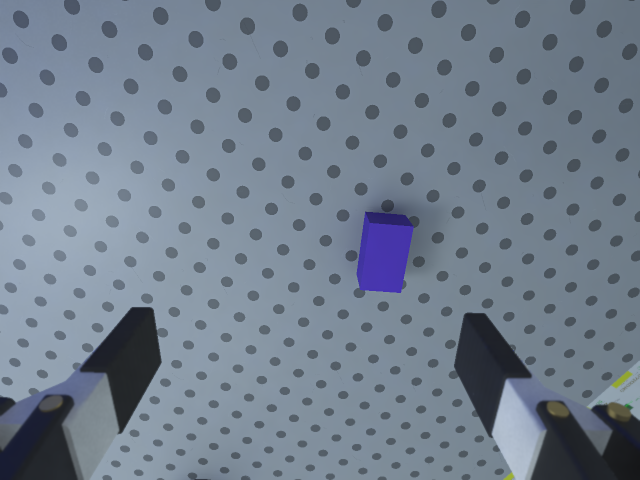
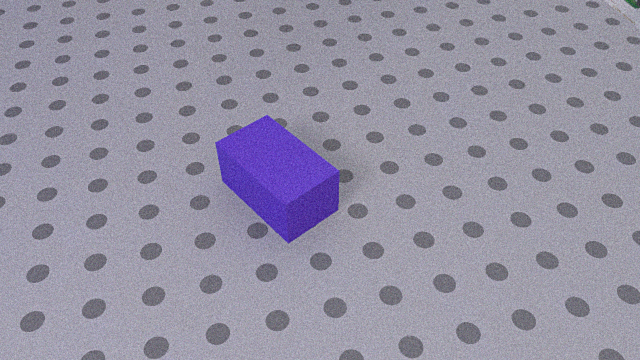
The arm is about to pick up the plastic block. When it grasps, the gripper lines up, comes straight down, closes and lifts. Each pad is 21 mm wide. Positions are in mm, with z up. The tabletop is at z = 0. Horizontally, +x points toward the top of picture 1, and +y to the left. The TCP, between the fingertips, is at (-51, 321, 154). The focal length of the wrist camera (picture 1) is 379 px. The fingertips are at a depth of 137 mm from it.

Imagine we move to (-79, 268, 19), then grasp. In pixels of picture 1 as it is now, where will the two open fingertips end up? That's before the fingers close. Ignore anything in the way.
(312, 254) and (461, 257)

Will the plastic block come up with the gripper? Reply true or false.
true

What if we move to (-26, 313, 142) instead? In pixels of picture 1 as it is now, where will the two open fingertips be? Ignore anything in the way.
(182, 259) and (478, 265)

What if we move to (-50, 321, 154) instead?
(157, 332) and (458, 337)
